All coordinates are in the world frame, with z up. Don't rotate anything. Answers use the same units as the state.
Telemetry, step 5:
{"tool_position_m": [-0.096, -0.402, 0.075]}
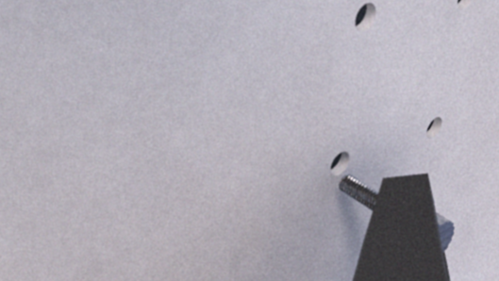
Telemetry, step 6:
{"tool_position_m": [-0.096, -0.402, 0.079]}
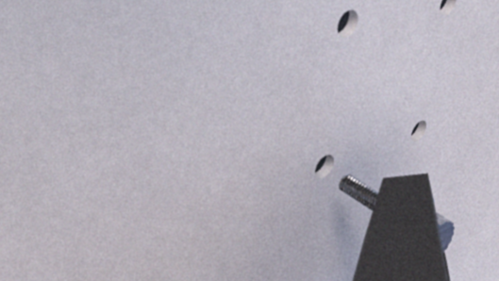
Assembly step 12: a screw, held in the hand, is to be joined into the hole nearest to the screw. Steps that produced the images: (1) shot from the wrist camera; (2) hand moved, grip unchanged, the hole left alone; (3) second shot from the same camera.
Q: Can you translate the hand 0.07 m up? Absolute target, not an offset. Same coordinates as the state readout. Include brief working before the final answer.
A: Now at [-0.096, -0.402, 0.079]
Move by [0.000, 0.000, 0.070]
x: -0.096 + 0.000 = -0.096
y: -0.402 + 0.000 = -0.402
z: 0.079 + 0.070 = 0.149
Answer: [-0.096, -0.402, 0.149]
